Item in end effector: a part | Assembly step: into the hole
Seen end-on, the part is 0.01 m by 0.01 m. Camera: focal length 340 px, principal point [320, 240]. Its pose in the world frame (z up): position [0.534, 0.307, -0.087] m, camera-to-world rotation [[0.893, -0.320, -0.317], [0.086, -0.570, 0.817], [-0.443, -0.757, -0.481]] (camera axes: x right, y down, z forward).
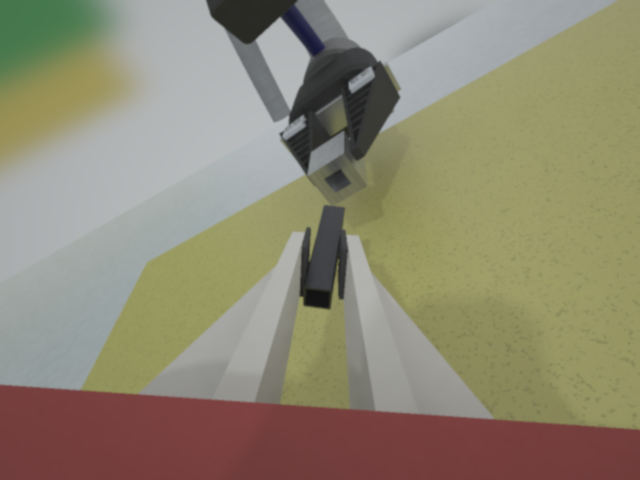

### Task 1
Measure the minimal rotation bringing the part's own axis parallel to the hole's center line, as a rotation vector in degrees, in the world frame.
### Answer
[3, 0, 4]
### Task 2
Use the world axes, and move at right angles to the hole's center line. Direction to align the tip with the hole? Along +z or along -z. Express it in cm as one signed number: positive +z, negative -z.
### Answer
+0.28
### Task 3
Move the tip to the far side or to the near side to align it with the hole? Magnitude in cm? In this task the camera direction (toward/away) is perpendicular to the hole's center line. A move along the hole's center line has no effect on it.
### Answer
near side, 0.39 cm
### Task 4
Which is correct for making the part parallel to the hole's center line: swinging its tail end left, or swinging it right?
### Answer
right
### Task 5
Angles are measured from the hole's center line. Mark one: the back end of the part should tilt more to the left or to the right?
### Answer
right
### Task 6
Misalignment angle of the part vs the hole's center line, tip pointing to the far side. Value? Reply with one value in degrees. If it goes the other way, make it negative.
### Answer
+1
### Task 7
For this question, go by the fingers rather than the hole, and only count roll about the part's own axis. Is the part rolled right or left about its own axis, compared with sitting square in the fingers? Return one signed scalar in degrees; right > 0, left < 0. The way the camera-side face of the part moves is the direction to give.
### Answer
0
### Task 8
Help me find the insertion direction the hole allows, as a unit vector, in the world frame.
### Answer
[0.00, 1.00, 0.08]
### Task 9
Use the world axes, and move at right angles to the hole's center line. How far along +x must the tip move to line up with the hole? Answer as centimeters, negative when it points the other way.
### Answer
+0.31
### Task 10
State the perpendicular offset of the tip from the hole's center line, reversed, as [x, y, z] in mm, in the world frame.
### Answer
[3.1, -0.2, 2.8]
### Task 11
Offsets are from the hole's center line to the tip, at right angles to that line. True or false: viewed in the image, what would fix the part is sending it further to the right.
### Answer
True
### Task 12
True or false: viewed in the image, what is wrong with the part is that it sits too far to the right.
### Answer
False
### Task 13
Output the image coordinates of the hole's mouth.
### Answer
[337, 181]
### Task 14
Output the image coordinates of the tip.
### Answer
[333, 215]
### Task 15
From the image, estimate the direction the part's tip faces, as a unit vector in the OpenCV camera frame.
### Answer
[0.14, -0.61, 0.78]
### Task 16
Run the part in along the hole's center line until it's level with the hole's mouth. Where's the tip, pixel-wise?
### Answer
[334, 187]
